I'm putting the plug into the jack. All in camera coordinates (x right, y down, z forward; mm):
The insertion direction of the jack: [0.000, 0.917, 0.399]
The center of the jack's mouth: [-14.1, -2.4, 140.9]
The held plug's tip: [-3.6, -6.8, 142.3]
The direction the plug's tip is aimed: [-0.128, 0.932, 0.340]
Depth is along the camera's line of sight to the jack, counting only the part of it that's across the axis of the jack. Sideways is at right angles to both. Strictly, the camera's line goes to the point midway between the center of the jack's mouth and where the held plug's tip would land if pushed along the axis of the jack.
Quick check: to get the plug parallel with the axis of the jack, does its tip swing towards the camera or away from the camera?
Away
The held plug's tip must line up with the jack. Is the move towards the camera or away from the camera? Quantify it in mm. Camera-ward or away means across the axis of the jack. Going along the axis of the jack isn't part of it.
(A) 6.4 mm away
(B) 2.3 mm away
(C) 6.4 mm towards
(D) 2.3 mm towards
D
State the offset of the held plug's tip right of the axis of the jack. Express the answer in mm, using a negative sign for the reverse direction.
10.7
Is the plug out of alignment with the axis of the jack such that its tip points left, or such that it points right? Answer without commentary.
Left
